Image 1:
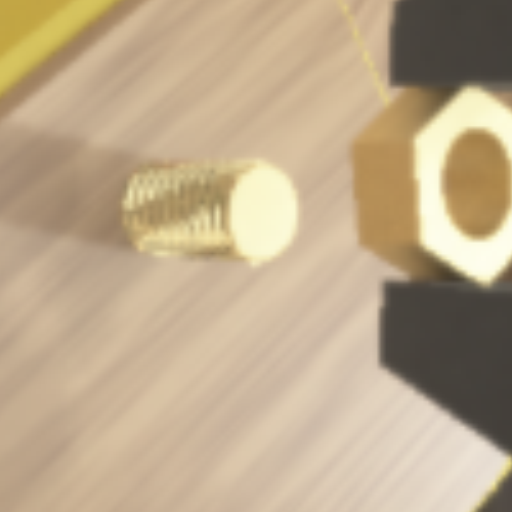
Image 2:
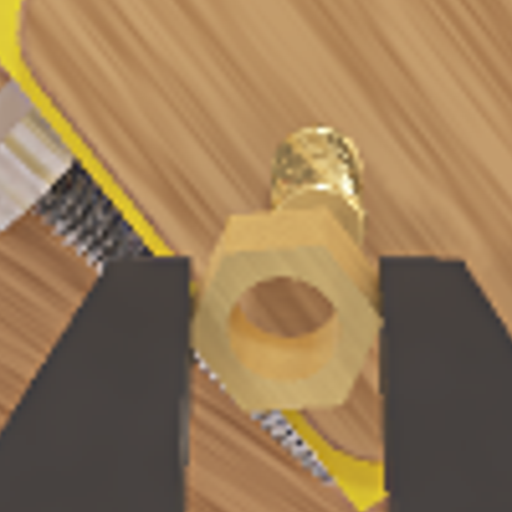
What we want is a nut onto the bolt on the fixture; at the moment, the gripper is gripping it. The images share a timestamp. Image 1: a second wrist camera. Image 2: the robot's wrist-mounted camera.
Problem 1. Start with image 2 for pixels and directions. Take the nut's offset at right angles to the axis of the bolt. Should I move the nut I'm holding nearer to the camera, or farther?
I should move it farther.

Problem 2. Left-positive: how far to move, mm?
-2 mm
